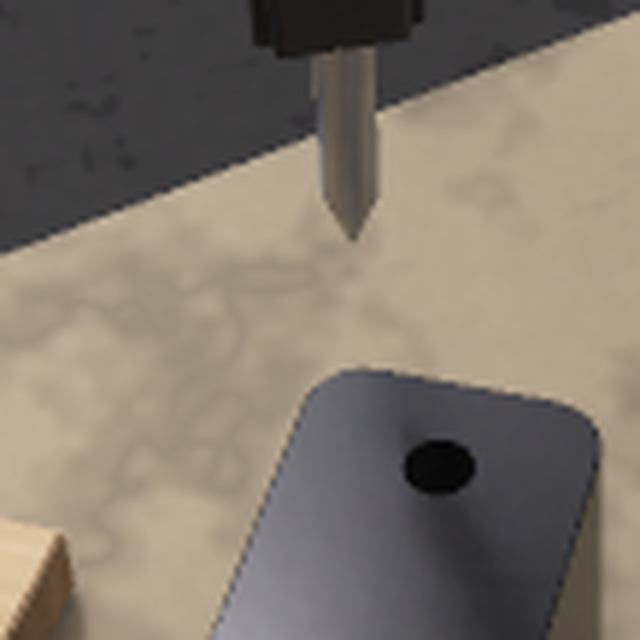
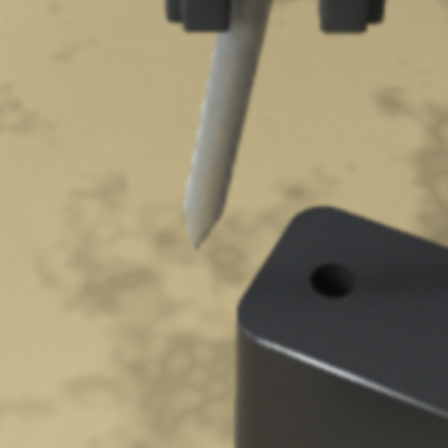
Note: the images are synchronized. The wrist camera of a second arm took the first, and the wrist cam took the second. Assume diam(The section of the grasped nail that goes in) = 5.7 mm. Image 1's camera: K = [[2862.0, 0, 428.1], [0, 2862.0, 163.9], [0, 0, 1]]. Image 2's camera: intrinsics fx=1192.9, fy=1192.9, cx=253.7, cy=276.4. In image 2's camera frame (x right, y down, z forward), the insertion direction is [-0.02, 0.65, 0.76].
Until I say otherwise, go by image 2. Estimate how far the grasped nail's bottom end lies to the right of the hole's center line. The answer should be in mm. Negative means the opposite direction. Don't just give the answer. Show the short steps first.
Lower end at (195,247), hole at (332,280)
Gap along the axis ≈ 12.1 mm
Pushed straight in, it lands at (196,300)
Its miss has a component of 135.2 px to the left
Scale that way ≈ 6.5 px/mm
Offset = 135.2 / 6.5 = 20.8 mm
Final answer: -20.8
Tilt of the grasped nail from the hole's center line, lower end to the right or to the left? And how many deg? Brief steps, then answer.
Lower end at (195,247)
30 mm back along its center line: (229,89)
If it were straight, that would be at (191,87)
The difference has a component of 37.4 px to the right
At about 7.94 px/mm, that's 37.4 / 7.94 = 4.7 mm
Its top leans asin(4.7 / 30) = 9° that way, so its lower end points to the left
Final answer: left, 9°
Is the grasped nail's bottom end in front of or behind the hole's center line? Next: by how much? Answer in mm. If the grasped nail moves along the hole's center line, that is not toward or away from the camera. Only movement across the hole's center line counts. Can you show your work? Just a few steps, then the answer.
Image 2: lower end at (195,247), hole at (332,280)
Image 1: lower end at (353,240), hole at (439,467)
Let g be the gap along the axis, d the offset away from image 2's camera, and s the offset to the right in image 2
s ≈ -20.8 mm
In image 2 it looks 2.5 mm out along the axis: 0.65 g + 0.76 d + 0.07 s = 2.5
In image 1 it looks -7.2 mm across the axis (right is positive): 1.0 d + 0.09 s = -7.2
Solving: g = 12.3 mm, d = -5.3 mm
Final answer: in front, 5.3 mm
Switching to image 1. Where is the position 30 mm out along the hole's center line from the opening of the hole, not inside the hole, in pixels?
(425,258)
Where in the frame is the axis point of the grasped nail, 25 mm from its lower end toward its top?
(345,87)
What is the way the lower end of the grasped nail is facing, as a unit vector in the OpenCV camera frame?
[0.01, 0.60, 0.80]
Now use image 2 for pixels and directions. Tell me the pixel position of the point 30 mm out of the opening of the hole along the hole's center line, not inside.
(348,137)
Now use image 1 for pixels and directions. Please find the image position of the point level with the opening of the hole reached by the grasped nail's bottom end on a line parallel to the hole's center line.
(360,321)
